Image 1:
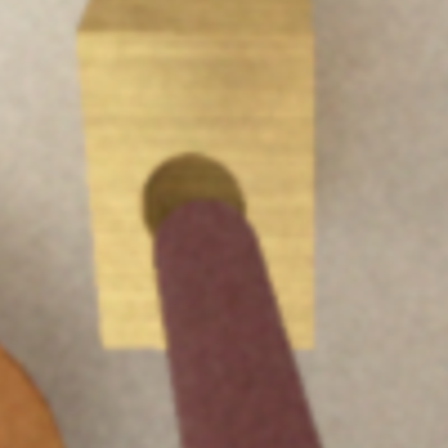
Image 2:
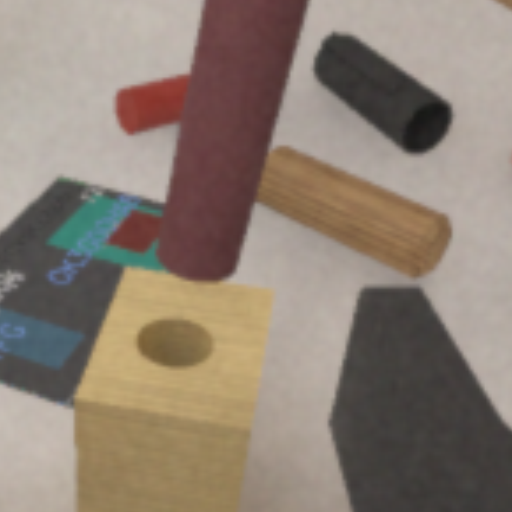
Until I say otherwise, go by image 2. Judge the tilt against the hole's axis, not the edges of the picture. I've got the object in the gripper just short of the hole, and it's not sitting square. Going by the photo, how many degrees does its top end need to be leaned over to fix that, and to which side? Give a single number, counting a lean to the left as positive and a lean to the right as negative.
6°
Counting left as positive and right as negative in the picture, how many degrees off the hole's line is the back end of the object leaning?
-6°
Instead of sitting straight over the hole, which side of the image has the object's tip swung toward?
Left
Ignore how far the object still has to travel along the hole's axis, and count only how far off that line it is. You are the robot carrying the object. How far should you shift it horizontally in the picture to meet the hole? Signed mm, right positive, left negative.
-2.1 mm
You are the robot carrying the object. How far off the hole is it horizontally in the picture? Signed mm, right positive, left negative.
+2.1 mm
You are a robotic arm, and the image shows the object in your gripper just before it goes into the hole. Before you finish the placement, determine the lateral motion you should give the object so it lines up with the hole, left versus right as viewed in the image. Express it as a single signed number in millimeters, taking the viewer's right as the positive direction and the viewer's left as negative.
-2.1 mm
